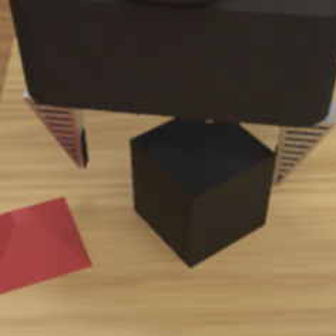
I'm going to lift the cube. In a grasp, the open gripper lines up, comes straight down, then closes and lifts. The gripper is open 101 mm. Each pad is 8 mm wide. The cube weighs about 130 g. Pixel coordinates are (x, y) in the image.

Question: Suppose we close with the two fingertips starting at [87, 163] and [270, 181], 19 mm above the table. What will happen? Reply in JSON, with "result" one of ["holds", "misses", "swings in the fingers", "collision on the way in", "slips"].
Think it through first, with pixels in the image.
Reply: Way in: clear.
The fingers overlap it by 33 mm from their tips.
They meet a corner or a slope.
That's too steep for friction to hold.
Answer: {"result": "slips"}
